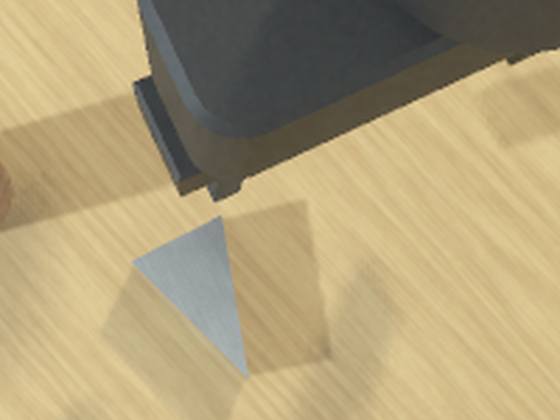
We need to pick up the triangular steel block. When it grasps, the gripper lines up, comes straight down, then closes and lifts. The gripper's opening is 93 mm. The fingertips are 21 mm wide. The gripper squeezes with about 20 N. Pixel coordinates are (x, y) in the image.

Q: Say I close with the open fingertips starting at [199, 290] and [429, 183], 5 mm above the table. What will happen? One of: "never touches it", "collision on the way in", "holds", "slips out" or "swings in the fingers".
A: collision on the way in
